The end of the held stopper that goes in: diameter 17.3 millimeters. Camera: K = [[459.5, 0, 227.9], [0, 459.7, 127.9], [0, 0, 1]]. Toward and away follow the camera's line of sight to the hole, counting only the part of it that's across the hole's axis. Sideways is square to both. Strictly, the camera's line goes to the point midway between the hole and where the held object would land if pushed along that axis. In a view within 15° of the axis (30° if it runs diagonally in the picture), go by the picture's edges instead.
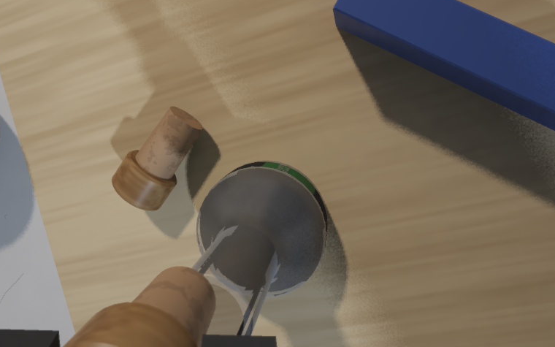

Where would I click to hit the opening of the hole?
(208, 318)
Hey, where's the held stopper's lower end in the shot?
(182, 299)
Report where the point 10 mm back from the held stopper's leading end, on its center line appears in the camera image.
(168, 321)
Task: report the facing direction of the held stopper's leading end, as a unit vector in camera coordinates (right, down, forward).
[0.20, -0.10, 0.98]
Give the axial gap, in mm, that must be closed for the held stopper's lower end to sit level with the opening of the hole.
6.7 mm
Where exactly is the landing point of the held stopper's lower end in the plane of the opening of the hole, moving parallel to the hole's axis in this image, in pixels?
(191, 287)
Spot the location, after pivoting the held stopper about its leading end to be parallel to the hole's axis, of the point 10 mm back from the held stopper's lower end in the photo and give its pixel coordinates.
(165, 320)
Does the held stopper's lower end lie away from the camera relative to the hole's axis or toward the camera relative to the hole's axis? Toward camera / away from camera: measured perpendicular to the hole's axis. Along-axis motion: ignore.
toward
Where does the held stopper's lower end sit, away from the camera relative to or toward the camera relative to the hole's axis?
toward
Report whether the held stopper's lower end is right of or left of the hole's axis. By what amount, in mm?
7.5 mm left
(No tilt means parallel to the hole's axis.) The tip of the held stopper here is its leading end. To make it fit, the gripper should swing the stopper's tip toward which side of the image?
Right
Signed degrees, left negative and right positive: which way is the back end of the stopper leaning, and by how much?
+2.6°
